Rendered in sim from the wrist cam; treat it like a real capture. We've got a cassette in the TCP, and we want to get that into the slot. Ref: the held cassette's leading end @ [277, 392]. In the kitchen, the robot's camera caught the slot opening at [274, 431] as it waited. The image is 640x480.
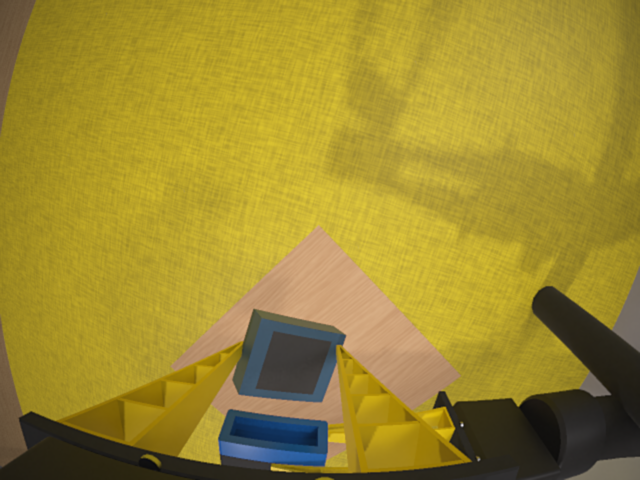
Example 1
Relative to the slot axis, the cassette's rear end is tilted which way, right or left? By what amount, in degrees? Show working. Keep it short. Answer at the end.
Leading end at [277, 392]
30 mm back along its center line: [293, 344]
If it were straight, that would be at [280, 347]
The difference has a component of 13.4 px right
At about 1.96 px/mm, that's 13.4 / 1.96 = 6.8 mm
Its rear end leans asin(6.8 / 30) = 13° that way, so its leading end points left
=> Right, 13°
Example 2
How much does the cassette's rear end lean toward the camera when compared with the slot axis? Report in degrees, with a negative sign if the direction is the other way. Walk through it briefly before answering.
If it were straight, the cassette would be seen about 50° from end-on
It's seen about 65° from end-on
Its rear end leans 65 - 50 = 15° away from the camera, so its leading end points toward the camera
=> -15
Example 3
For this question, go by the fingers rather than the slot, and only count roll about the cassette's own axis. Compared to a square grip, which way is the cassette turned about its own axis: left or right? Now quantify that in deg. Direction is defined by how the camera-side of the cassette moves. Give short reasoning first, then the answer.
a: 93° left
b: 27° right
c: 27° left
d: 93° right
Across its leading end, its midline runs from [235, 387] to [316, 396]
Square in the fingers, that would run from [235, 378] to [320, 405]
So it's rolled about 27° right
=> b
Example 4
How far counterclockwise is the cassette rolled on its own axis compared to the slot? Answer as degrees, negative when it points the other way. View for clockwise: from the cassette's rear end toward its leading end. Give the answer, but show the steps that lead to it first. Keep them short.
Across its leading end, its midline runs from [235, 387] to [316, 396]
Matched to the slot, that would run from [234, 378] to [320, 404]
So it's rolled about 24° counterclockwise
=> 24
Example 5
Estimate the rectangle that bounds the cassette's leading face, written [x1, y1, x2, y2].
[231, 380, 321, 402]
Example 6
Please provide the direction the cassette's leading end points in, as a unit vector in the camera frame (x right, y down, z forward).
[-0.31, 0.95, -0.03]
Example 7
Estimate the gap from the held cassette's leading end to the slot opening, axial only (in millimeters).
28.5 mm
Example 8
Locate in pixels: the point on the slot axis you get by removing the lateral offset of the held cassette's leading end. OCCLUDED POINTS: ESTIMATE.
[276, 396]
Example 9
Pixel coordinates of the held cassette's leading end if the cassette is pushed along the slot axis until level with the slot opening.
[275, 428]
